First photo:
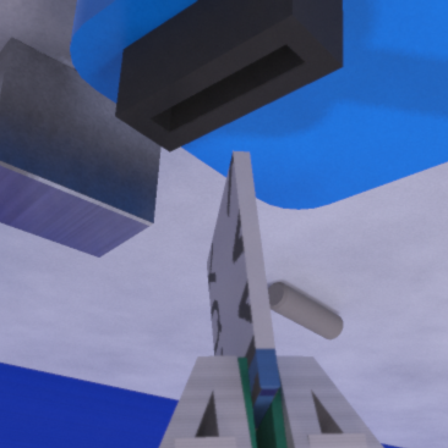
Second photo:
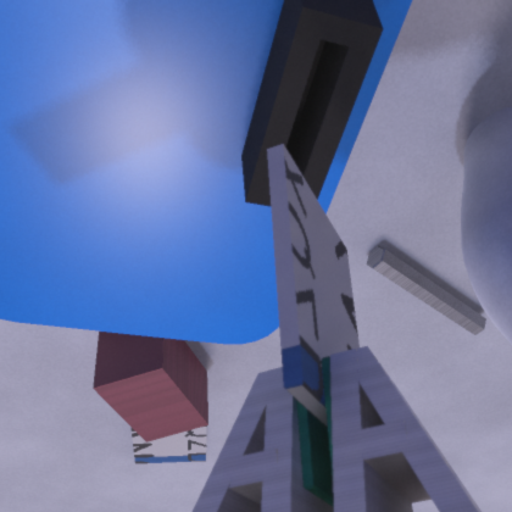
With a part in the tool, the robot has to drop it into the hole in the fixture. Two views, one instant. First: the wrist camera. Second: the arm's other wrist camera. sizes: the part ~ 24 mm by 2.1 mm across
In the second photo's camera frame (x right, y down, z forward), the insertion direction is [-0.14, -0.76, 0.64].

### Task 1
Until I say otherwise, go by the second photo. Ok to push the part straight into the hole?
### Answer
Not yet. Tilt the part's tail end 3° right and 11° closer to the camera, pivoting on its leading end. Twist it 40° clockwise, as seen from its tail end. Move the part 1.7 mm right. Then guide it straight in.
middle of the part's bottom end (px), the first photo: [225, 212]
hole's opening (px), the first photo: [222, 93]
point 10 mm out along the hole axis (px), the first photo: [218, 151]
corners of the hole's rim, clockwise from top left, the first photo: [149, 119], [286, 45], [305, 63], [169, 133]
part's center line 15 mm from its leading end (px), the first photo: [235, 305]
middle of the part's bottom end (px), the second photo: [311, 203]
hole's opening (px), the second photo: [308, 123]
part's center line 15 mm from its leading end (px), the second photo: [320, 297]
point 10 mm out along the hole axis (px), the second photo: [315, 163]
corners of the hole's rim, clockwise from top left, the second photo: [321, 40], [349, 47], [297, 193], [272, 188]
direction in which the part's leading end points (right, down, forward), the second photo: [-0.10, -0.87, 0.48]
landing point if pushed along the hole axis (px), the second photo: [296, 123]
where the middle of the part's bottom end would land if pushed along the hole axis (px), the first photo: [232, 98]

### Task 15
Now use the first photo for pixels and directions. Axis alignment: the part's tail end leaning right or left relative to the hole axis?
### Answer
right

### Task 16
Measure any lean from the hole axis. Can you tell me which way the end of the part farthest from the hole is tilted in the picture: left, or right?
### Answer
Right

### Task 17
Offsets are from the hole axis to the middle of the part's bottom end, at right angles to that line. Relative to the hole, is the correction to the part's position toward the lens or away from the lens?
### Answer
Toward the lens

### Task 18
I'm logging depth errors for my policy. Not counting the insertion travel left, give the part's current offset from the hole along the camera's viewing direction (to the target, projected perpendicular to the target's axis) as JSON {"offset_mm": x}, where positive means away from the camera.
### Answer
{"offset_mm": 1.0}
